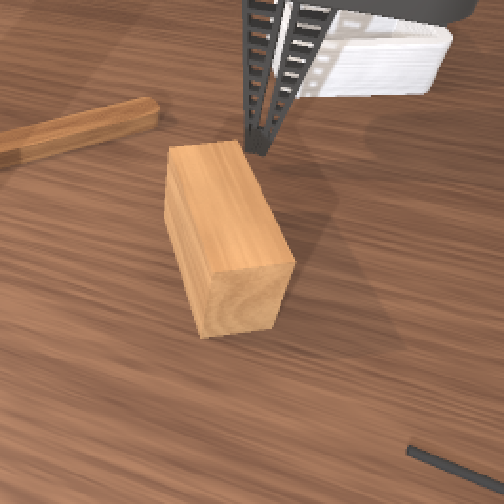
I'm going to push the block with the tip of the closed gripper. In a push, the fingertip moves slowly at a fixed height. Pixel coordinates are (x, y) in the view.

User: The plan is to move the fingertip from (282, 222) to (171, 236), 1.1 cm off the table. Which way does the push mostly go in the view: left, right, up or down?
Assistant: left

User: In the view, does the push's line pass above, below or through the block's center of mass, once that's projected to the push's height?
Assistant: Above it

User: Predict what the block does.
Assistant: It slides, and turns counterclockwise by about 55° (seen from above).
